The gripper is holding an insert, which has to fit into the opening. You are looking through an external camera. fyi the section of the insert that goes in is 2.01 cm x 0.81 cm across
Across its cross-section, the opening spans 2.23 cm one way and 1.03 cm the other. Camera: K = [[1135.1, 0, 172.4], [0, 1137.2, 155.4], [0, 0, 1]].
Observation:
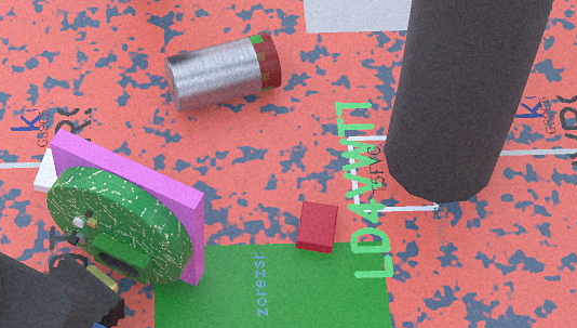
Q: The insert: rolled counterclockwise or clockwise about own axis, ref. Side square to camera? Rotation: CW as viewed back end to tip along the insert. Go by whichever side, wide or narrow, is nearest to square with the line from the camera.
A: counterclockwise
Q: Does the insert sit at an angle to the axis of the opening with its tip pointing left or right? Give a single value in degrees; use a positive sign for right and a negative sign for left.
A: 13
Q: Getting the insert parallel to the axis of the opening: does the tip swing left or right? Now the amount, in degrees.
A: 13 deg left
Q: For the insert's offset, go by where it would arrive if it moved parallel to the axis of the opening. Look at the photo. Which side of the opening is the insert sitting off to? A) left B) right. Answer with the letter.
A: A
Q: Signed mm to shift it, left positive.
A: -2.8 mm
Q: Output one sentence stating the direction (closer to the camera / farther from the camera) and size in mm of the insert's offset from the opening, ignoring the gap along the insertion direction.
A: The insert is 4.3 mm closer to the camera.
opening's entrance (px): (118, 265)
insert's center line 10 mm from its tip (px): (90, 290)
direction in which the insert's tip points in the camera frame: [0.65, -0.60, 0.46]
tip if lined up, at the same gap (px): (107, 282)
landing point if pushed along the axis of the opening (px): (115, 259)
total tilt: 13 deg
